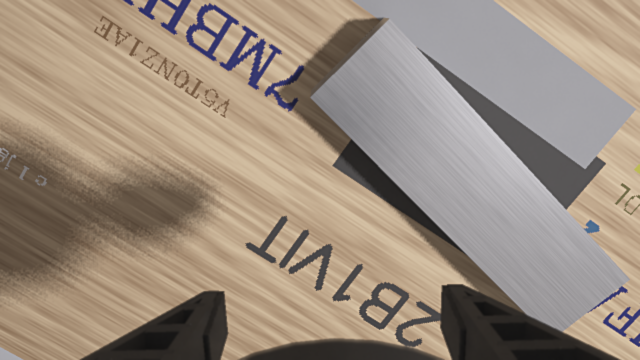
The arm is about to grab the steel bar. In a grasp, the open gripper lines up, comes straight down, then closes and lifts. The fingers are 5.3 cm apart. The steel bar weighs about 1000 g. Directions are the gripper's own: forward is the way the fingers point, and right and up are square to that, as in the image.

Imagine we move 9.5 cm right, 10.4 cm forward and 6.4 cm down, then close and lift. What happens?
It slips out as the fingers close.

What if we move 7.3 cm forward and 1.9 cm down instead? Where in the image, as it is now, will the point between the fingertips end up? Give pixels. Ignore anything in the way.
[331, 255]
